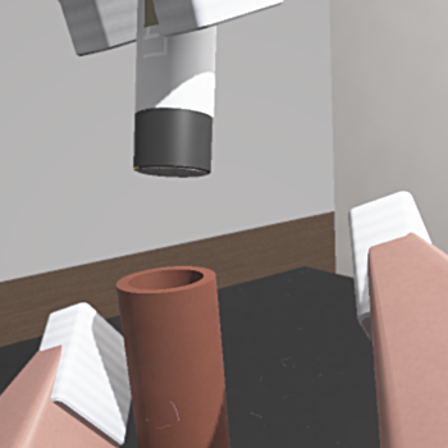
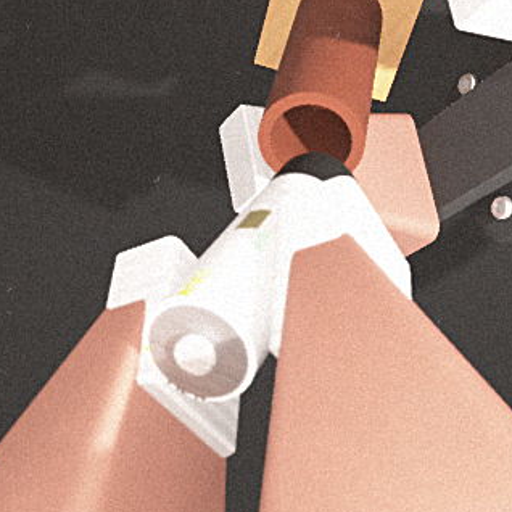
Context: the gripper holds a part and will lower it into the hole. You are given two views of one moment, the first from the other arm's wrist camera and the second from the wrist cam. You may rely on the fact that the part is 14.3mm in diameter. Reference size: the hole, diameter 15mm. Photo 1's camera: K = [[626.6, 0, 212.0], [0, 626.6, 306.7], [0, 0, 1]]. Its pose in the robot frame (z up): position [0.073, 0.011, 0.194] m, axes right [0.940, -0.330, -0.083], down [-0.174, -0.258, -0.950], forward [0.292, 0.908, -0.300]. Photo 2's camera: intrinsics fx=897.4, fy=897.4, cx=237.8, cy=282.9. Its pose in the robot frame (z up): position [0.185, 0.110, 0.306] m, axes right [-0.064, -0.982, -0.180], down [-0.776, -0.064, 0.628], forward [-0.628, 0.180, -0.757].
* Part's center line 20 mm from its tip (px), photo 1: (175, 61)
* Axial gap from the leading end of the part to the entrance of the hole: 21 mm
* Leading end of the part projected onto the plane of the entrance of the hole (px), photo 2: (330, 130)
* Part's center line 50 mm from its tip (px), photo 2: (197, 352)
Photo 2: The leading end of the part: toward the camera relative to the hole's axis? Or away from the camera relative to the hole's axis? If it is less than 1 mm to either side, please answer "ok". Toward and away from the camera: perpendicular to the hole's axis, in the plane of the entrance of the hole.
Toward
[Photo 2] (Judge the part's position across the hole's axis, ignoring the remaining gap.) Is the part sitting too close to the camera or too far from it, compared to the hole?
Too close
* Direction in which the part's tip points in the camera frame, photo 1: [-0.04, 1.00, 0.08]
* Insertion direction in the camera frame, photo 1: [0.08, 0.95, 0.30]
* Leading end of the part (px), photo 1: (172, 173)
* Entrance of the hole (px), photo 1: (166, 278)
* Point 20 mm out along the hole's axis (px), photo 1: (154, 176)
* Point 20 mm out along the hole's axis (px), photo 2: (296, 202)
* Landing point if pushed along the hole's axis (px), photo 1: (182, 280)
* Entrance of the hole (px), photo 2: (310, 141)
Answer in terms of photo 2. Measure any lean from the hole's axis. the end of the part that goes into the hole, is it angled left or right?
right
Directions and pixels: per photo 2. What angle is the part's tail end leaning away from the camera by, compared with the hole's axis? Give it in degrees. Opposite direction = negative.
-8.7
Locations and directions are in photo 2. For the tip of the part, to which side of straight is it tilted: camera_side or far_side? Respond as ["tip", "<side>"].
["tip", "far_side"]
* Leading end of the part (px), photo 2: (317, 193)
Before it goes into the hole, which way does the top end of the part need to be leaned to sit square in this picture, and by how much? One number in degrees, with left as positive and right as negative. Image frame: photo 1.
7.8°
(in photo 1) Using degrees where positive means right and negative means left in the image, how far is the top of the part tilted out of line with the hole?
7.8°
